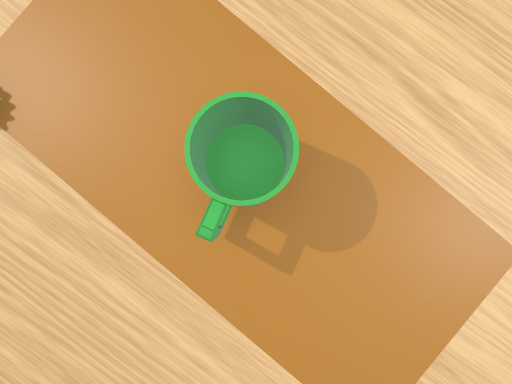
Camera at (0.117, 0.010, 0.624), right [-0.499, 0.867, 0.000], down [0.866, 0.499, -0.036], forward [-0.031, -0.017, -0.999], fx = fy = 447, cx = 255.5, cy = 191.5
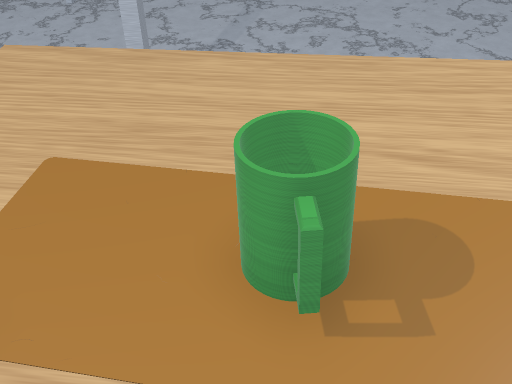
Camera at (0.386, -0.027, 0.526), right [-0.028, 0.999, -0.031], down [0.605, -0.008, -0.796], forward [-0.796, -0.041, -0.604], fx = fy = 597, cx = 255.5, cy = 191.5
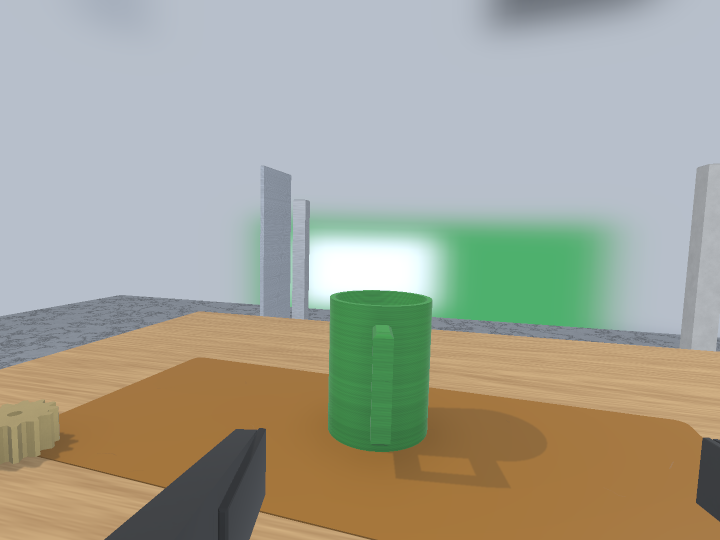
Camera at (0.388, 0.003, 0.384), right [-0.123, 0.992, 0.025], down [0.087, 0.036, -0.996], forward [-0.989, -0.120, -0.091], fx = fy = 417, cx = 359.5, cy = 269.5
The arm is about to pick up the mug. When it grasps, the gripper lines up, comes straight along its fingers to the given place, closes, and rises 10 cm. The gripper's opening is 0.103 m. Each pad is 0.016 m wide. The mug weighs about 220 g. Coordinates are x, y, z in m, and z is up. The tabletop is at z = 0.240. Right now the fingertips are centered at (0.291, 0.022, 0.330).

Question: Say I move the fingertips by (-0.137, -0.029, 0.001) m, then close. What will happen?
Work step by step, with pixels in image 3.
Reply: Open fingertips: (299, 324) and (479, 328)
Their height above the table: 0.091 m
Way in: clear.
Between the pads: nothing. They close 0.002 m short of it.
Answer: The fingers miss it, and close on air.

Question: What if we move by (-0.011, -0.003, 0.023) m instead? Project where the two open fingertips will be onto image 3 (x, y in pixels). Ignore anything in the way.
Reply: (270, 352) and (664, 361)

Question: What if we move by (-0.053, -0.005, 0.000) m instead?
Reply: (303, 381) and (585, 387)

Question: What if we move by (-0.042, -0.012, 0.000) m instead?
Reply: (273, 391) and (575, 397)

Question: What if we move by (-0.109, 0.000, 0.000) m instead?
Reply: (342, 342) and (549, 346)
